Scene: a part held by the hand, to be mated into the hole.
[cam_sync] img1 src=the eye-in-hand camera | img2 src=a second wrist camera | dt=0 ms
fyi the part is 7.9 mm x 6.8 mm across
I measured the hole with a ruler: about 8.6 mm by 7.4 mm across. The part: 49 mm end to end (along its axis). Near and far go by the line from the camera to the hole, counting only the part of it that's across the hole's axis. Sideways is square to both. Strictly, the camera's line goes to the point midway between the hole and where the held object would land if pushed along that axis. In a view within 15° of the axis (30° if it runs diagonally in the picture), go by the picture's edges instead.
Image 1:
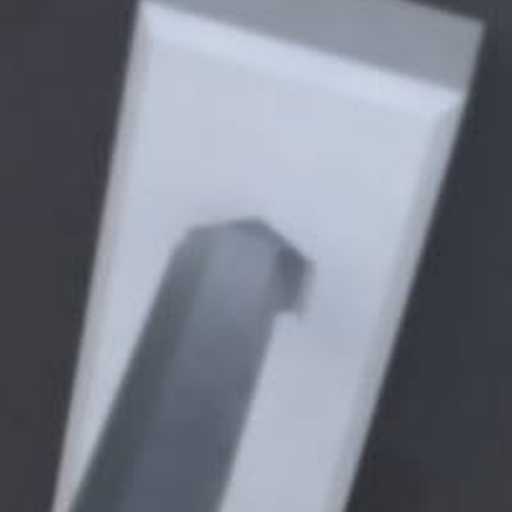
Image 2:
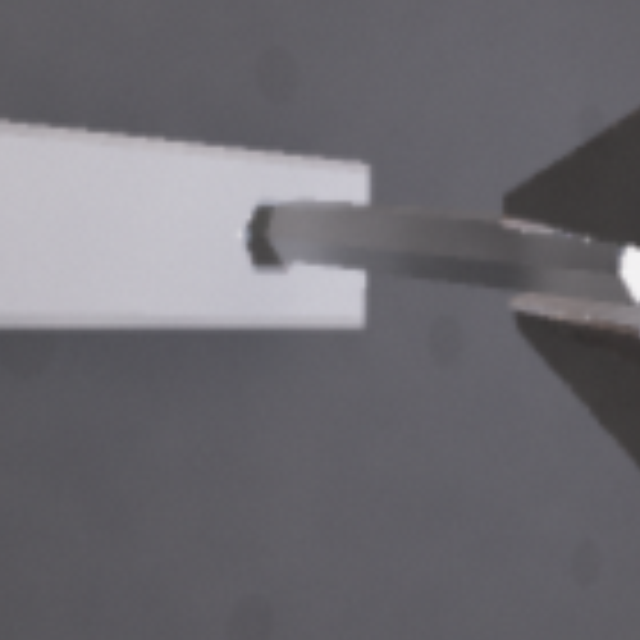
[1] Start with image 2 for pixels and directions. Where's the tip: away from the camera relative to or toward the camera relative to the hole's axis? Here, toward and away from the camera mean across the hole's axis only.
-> Away
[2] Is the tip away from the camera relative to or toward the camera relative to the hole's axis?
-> Away
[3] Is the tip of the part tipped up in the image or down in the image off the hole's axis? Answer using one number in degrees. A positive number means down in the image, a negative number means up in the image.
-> -2
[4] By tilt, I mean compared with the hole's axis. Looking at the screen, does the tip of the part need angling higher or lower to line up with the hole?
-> Lower
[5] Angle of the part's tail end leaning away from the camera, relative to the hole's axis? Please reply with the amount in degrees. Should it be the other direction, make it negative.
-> -1
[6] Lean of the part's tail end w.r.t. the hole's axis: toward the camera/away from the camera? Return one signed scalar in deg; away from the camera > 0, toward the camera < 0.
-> -1
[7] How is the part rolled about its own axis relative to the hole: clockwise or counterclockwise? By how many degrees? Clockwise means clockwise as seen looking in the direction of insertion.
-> Counterclockwise, 16°
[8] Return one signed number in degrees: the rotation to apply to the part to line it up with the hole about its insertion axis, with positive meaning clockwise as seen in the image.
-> 16
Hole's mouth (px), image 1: [244, 278]
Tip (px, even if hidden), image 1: [230, 266]
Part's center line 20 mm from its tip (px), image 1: [162, 466]
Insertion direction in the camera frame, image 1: [0.06, -0.54, 0.84]
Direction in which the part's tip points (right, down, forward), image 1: [0.03, -0.56, 0.83]
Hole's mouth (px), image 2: [272, 236]
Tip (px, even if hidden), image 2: [288, 229]
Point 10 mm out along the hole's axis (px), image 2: [329, 239]
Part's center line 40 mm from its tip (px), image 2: [563, 255]
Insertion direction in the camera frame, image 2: [-0.61, 0.07, 0.79]
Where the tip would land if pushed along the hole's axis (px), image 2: [281, 229]
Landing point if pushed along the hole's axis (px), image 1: [234, 257]
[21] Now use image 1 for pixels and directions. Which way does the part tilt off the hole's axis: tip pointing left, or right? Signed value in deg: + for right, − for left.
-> -2
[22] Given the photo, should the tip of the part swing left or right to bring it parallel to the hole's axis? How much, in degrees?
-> Right, 2°
